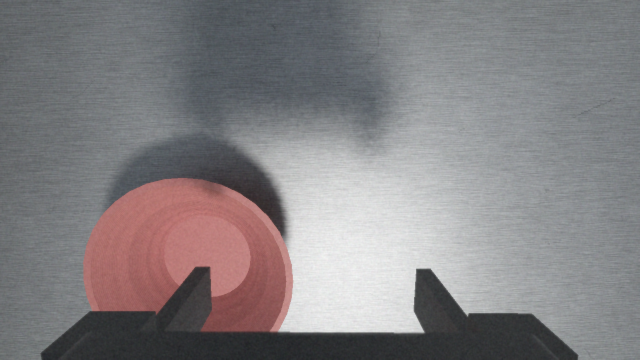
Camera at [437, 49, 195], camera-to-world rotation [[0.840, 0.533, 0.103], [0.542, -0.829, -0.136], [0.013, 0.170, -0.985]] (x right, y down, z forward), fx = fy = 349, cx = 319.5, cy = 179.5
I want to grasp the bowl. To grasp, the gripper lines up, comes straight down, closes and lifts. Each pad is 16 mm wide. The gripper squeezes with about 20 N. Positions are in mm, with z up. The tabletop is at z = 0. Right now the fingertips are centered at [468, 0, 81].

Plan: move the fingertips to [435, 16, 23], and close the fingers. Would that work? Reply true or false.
false

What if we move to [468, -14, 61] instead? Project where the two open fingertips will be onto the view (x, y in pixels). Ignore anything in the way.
[208, 292] and [381, 293]

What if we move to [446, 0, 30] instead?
[202, 215] and [348, 216]

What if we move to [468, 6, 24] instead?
[250, 224] and [390, 226]

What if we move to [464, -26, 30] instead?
[207, 275] and [349, 276]

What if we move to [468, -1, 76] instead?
[215, 282] and [410, 283]

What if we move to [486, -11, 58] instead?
[251, 303] and [419, 304]

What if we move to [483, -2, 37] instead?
[263, 262] and [411, 263]

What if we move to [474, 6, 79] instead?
[236, 279] and [436, 281]
